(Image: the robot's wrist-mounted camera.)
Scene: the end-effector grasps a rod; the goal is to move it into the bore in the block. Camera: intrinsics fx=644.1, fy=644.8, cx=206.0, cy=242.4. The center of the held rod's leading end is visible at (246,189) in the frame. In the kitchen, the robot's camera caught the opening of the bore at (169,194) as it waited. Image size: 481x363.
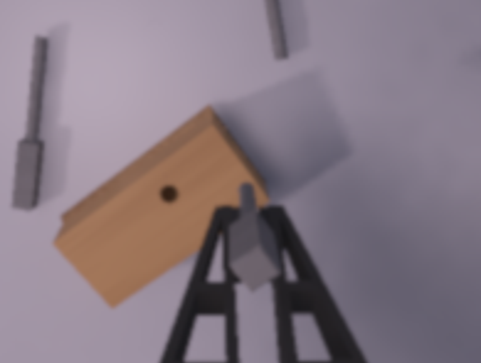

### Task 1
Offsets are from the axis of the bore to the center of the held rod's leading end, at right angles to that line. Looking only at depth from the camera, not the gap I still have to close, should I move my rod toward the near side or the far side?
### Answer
Toward the far side.

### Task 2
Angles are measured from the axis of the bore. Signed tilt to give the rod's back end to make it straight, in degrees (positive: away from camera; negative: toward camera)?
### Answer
+4°

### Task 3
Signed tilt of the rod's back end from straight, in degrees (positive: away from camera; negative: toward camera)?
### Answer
-4°

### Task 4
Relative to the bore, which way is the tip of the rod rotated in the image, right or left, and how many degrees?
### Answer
Right, 2 degrees

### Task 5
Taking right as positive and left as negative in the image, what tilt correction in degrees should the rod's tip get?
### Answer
-2°

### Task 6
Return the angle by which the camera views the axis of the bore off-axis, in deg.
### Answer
19

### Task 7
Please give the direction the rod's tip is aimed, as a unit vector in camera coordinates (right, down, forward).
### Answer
[0.03, -0.34, 0.94]

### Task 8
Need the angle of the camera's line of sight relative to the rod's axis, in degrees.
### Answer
15

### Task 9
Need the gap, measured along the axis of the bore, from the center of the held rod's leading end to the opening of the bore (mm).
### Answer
25.6

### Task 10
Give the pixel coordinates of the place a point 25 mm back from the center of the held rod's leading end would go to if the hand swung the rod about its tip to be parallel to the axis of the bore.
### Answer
(252,222)

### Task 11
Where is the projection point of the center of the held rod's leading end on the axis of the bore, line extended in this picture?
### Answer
(164,223)

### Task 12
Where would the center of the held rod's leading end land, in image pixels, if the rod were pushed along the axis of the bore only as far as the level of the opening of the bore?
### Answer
(241,163)
